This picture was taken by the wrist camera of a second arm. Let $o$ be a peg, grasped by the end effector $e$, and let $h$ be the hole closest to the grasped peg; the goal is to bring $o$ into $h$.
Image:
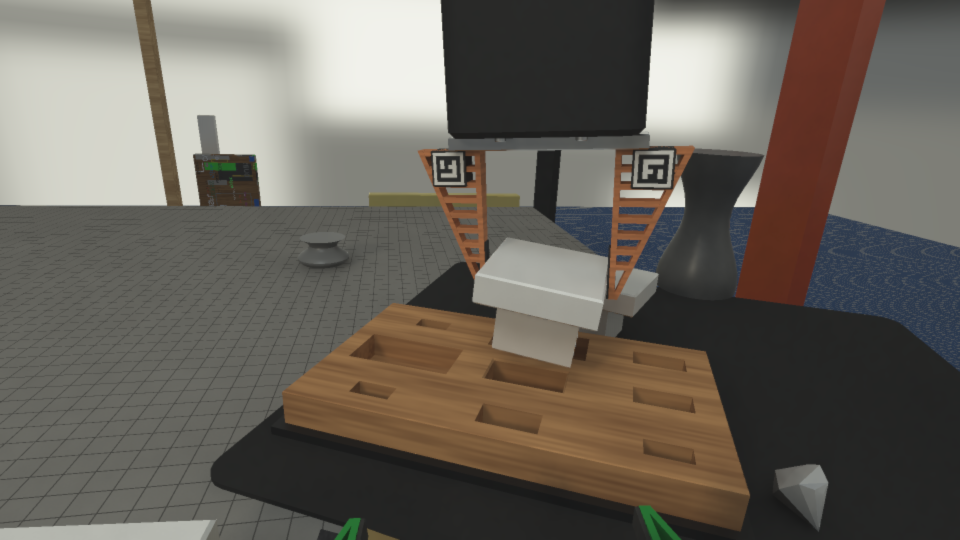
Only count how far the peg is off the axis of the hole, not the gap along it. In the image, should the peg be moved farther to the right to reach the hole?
No
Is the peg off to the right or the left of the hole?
It's off to the right.
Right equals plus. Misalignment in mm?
3 mm
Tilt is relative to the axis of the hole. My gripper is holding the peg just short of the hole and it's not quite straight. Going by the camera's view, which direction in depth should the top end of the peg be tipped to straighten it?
Away from the camera
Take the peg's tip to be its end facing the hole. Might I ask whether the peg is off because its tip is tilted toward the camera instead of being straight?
No
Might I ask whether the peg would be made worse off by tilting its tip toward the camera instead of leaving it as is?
No
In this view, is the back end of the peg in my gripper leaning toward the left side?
No
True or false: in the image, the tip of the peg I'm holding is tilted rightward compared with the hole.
False
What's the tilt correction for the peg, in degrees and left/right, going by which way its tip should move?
4° right
